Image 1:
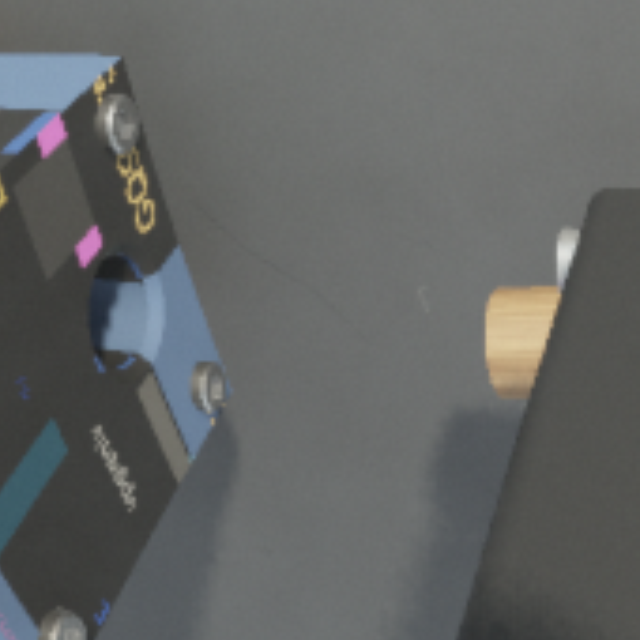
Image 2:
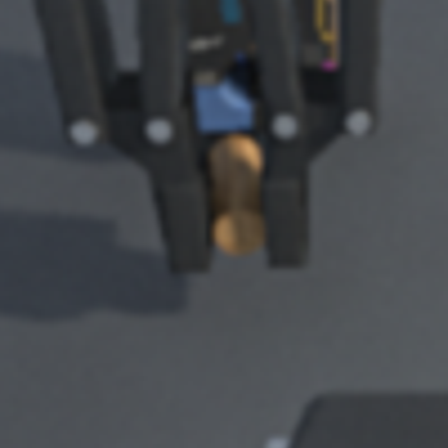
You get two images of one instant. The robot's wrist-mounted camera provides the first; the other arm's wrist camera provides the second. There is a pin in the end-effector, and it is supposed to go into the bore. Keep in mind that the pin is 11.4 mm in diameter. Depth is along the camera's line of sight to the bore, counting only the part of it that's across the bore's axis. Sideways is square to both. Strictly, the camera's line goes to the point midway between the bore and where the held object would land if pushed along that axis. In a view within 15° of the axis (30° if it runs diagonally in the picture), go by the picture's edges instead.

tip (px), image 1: (502, 343)
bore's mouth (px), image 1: (127, 312)
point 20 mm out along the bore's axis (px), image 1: (288, 327)
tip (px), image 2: (235, 157)
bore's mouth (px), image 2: (247, 83)
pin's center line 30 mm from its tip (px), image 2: (239, 215)
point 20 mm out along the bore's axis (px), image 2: (245, 112)
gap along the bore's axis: 42 mm
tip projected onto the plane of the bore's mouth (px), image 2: (238, 90)
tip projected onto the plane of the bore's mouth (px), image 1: (142, 320)

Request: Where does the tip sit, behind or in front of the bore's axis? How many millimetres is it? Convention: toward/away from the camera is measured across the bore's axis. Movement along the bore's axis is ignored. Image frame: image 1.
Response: behind, 3 mm

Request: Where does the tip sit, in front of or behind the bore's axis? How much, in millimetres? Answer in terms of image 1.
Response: behind, 3 mm

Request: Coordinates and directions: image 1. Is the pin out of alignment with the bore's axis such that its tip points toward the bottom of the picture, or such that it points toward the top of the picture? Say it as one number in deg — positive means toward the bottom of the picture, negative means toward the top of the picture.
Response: 3

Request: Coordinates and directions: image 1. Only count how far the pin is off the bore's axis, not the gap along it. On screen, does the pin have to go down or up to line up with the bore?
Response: Up

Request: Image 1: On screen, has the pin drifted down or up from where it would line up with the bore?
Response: Down

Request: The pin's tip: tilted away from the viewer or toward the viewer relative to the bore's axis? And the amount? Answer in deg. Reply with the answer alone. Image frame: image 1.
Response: away, 2°

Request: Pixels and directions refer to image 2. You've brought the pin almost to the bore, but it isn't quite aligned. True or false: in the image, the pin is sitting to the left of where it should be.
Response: True

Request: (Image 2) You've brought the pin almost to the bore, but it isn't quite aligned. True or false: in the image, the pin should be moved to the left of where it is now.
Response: False

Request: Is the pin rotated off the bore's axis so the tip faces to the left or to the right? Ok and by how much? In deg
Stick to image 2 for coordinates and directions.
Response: left, 3°
